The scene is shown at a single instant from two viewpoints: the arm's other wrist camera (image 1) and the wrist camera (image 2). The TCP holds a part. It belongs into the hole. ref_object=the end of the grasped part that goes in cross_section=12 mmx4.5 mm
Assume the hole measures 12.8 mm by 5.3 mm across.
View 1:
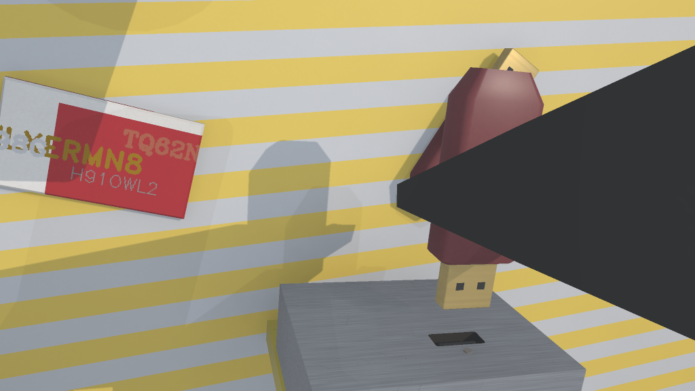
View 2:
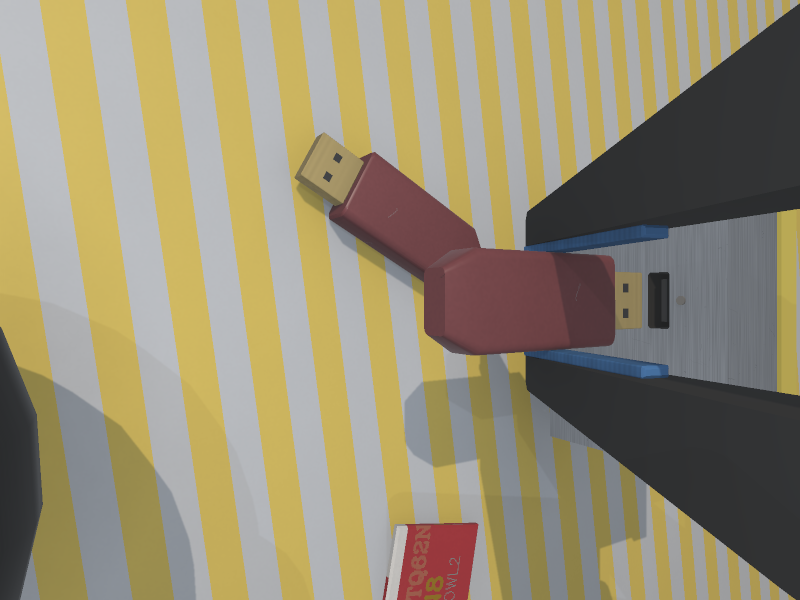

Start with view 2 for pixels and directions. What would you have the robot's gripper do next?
It's lined up and straight, so push it straight in.
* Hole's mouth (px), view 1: (456, 338)
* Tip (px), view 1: (462, 304)
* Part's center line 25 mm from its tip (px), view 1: (479, 201)
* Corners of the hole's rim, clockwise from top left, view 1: (427, 334), (475, 331), (486, 343), (436, 346)
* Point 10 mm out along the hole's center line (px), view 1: (462, 300)
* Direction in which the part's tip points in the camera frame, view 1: [-0.09, 0.96, 0.26]
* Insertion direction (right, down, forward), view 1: [-0.09, 0.96, 0.25]
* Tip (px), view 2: (633, 300)
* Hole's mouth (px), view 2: (658, 300)
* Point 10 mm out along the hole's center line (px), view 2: (630, 300)
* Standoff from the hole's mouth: 0.9 cm
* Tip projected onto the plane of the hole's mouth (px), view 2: (658, 300)
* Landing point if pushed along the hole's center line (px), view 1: (456, 338)
